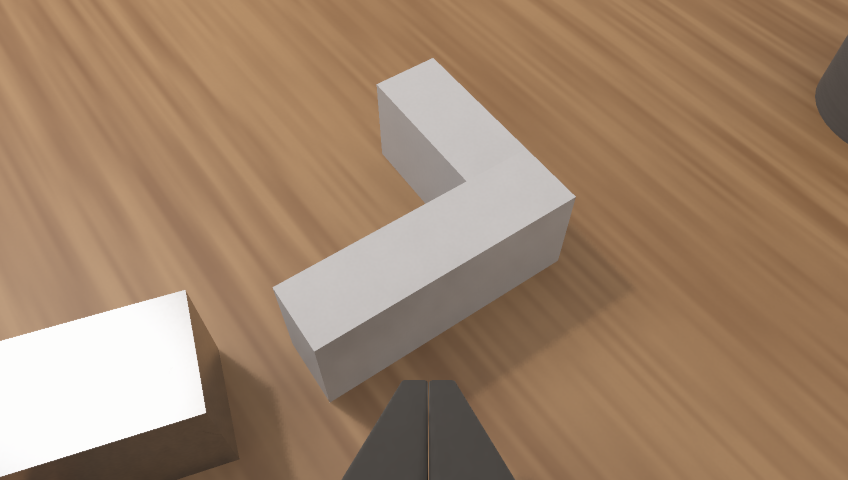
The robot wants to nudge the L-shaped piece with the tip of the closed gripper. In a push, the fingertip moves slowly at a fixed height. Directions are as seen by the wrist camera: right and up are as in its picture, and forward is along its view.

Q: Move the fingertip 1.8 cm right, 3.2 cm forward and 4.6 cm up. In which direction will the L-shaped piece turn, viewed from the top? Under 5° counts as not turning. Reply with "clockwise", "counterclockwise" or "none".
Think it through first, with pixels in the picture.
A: The push goes from (428, 402) to (496, 194).
In the picture, it goes mostly up.
The center of mass is at (437, 224). Projected to the push's height, it's at (437, 201).
The push's line passes right of the center of mass.
Pushing up, right of the center of mass, turns it counterclockwise.
Answer: counterclockwise

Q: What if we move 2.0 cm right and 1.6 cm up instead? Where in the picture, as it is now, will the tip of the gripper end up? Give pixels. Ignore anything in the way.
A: (522, 325)
